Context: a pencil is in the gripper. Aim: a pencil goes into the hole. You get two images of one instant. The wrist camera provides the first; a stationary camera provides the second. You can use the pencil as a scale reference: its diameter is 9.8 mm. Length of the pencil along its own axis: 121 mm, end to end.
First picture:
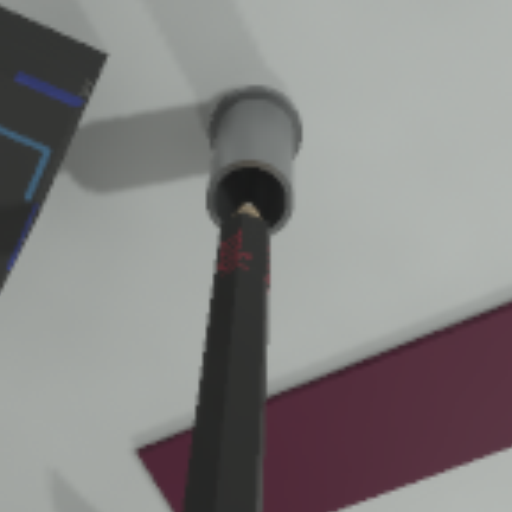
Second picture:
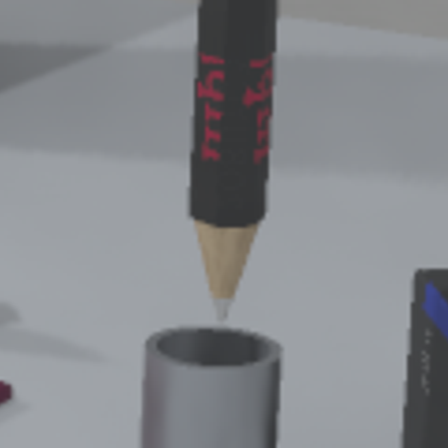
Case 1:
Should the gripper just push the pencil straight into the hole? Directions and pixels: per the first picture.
Yes. It's lined up and straight, so slide it straight in.
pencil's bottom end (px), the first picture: [248, 204]
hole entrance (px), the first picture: [249, 200]
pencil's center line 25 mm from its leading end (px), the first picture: [243, 265]
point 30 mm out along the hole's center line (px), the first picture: [243, 274]
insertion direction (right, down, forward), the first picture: [0.06, -0.34, 0.94]
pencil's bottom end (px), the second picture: [221, 321]
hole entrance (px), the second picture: [213, 347]
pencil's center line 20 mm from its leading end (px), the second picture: [229, 166]
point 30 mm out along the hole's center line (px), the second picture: [226, 115]
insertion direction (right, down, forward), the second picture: [-0.08, 0.94, 0.32]
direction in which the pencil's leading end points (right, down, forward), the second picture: [-0.08, 0.94, 0.32]
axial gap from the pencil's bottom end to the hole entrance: 3.8 mm
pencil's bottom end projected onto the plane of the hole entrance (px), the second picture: [219, 349]
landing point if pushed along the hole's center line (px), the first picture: [248, 196]
